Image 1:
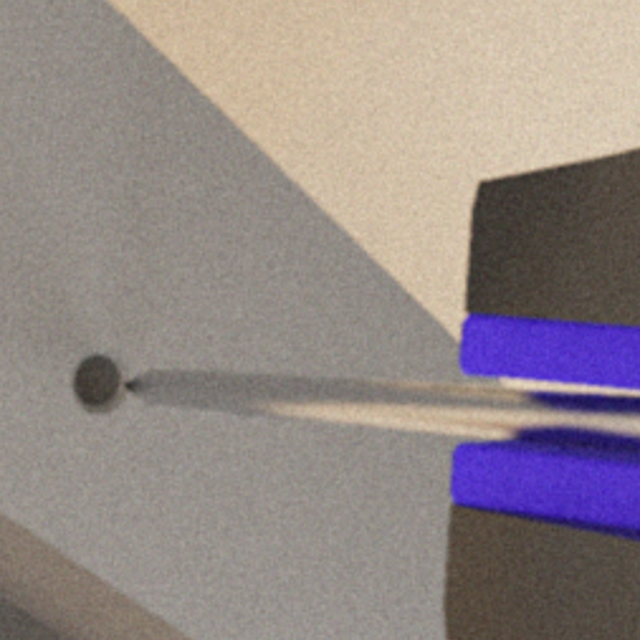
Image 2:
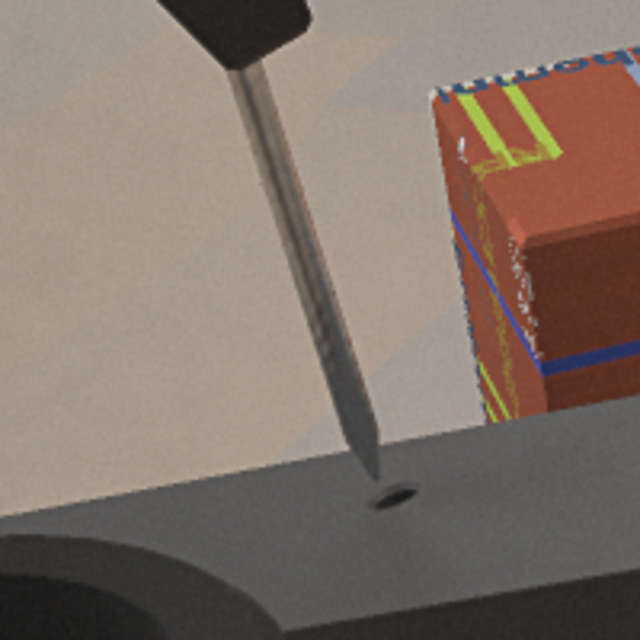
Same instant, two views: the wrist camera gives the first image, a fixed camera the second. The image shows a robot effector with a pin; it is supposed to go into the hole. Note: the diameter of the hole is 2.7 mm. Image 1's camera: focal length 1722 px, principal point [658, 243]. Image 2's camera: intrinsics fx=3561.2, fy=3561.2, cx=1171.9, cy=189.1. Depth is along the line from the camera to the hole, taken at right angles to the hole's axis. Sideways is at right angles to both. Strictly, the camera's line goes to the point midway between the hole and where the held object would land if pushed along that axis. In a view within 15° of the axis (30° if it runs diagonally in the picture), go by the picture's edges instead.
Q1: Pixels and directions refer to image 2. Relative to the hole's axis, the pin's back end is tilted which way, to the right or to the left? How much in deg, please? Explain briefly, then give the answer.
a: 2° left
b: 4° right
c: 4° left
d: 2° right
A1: Tip at [376, 480]
20 mm back along its center line: [278, 176]
If it were straight, that would be at [254, 180]
The difference has a component of 24.6 px to the right
At about 17.83 px/mm, that's 24.6 / 17.83 = 1.4 mm
Its back end leans asin(1.4 / 20) = 4° that way, so its tip points to the left
Answer: b

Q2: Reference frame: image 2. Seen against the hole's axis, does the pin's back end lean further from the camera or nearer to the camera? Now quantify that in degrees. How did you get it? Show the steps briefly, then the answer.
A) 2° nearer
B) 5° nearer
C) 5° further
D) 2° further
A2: Tip at [376, 480]
20 mm back along its center line: [278, 176]
If it were straight, that would be at [254, 180]
The difference has a component of 3.9 px nearer to the camera
At about 4.77 px/mm, that's 3.9 / 4.77 = 0.8 mm
Its back end leans asin(0.8 / 20) = 2° that way, so its tip points further from the camera
Answer: A
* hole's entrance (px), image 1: [101, 381]
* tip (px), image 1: [126, 385]
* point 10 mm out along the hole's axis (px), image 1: [221, 398]
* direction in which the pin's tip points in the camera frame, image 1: [-0.73, 0.02, 0.69]
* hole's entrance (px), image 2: [394, 495]
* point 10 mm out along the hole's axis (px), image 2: [334, 348]
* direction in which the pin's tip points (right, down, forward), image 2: [0.20, 0.91, 0.37]
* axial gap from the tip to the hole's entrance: 1.3 mm
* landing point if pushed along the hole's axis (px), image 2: [384, 499]
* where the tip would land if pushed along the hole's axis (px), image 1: [111, 383]

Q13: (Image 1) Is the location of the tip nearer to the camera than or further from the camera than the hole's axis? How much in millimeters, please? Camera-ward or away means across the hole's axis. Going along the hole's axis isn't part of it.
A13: further, 0.6 mm

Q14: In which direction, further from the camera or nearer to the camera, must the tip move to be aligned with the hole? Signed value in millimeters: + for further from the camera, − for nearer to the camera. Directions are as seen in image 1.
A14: -0.6
